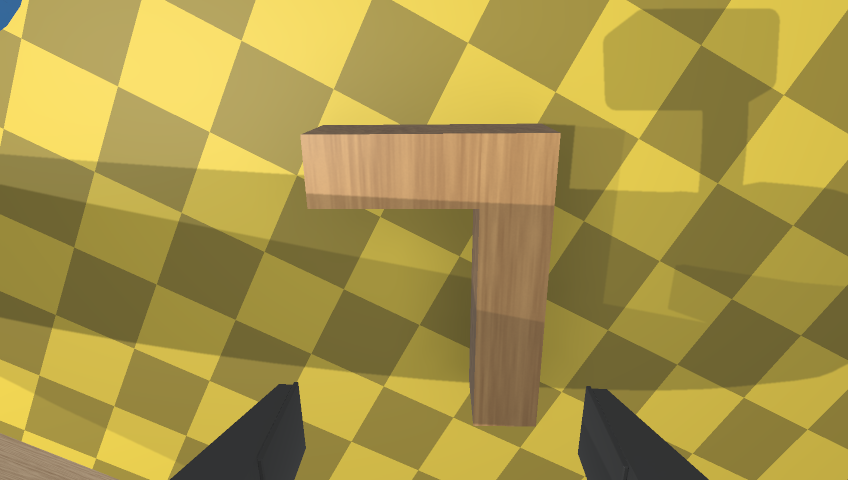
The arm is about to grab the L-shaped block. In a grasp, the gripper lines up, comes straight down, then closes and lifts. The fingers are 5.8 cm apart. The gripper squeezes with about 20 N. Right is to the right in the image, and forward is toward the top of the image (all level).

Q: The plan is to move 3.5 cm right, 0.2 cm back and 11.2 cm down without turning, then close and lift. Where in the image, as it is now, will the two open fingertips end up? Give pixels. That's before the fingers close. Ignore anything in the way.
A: (455, 244) and (590, 244)

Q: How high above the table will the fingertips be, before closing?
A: 1.6 cm

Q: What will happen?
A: It's held firmly, and lifts cleanly.
